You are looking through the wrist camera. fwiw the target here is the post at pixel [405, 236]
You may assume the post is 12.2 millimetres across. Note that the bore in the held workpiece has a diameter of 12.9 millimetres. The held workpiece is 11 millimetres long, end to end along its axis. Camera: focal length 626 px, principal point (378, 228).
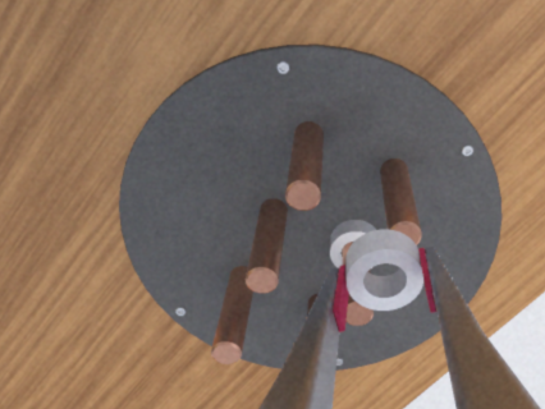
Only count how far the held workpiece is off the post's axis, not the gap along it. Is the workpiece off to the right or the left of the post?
It's off to the left.
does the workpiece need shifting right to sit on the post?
yes
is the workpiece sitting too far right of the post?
no
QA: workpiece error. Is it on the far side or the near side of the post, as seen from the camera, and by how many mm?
Near side, 13.7 mm
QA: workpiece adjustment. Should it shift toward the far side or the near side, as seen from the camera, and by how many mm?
Far side, 13.7 mm
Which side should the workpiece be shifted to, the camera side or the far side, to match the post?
The far side, 13.7 mm.
